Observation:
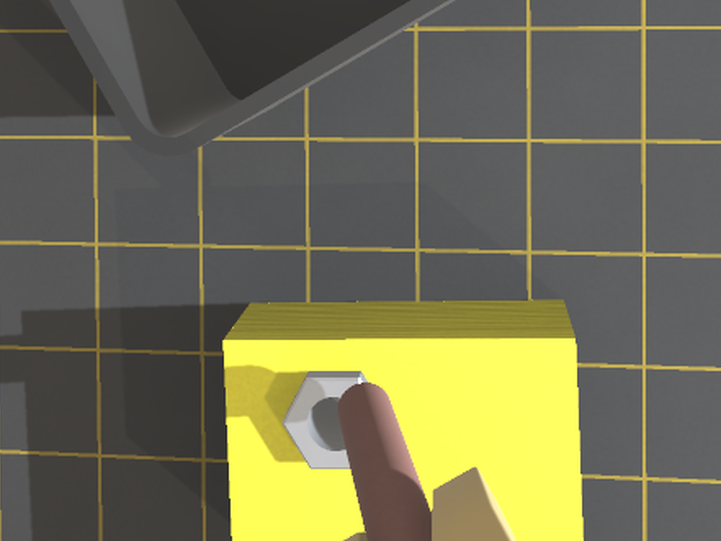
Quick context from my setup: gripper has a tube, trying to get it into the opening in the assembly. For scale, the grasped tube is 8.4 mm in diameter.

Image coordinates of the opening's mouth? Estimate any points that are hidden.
(334,424)
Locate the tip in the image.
(364,409)
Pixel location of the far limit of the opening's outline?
(326,449)
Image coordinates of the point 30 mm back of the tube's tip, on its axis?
(394,507)
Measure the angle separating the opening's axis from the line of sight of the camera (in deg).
23°
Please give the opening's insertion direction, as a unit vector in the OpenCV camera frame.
[0.11, -0.02, 0.99]
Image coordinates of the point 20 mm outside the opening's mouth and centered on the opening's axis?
(315,481)
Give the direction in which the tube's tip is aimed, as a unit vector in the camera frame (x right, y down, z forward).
[-0.11, -0.05, 0.99]
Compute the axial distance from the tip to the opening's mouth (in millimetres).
6 mm
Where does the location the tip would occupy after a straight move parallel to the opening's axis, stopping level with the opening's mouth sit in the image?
(368,393)
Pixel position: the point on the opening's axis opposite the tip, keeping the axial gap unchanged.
(328,440)
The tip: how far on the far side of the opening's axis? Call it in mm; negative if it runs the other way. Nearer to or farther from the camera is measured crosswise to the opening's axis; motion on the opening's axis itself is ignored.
-6
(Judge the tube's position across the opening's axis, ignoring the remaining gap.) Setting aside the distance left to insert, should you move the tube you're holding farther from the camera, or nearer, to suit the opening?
Farther
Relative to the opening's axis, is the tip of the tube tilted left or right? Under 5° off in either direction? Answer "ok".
Left
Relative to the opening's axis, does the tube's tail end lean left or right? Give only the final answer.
Right
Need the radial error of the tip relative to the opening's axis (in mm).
8 mm
